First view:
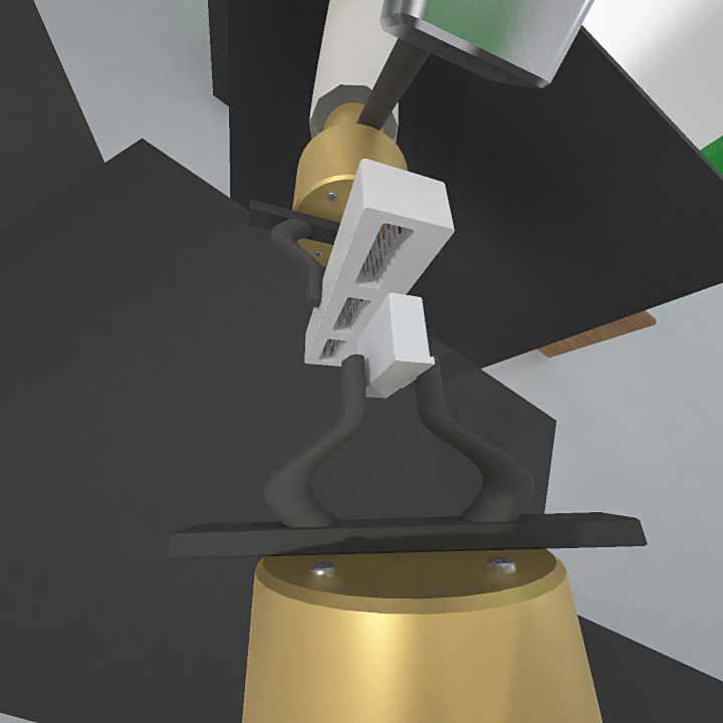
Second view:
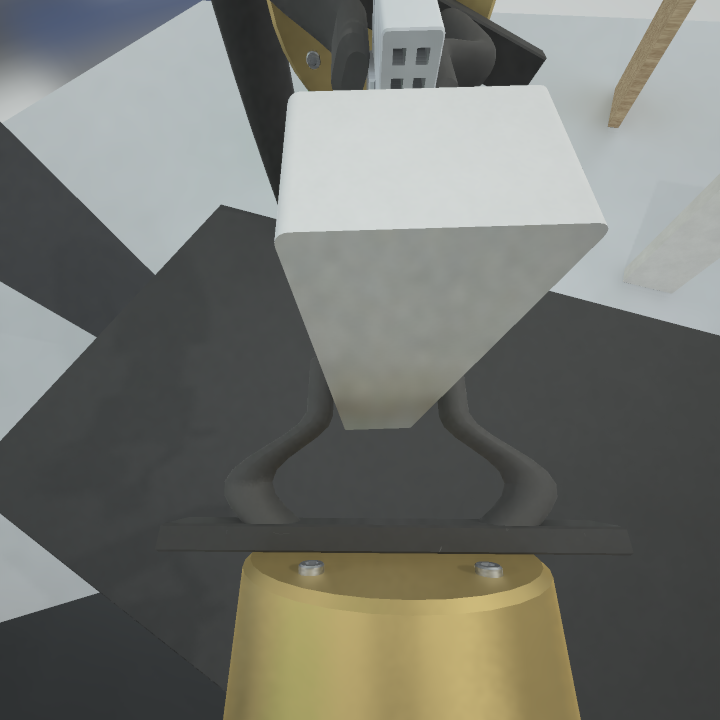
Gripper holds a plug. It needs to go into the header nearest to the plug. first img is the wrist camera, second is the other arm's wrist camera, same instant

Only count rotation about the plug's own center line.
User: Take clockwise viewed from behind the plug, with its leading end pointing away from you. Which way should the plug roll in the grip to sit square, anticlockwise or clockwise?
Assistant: anticlockwise
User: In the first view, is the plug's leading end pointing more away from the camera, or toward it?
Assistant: away
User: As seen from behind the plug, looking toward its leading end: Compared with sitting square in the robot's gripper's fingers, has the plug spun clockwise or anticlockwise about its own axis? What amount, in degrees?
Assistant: 19.8° clockwise
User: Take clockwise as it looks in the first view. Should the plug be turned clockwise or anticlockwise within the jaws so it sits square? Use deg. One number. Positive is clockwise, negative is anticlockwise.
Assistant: -19.8
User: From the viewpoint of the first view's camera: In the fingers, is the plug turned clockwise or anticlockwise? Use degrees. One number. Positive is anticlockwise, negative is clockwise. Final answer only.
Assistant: -19.8
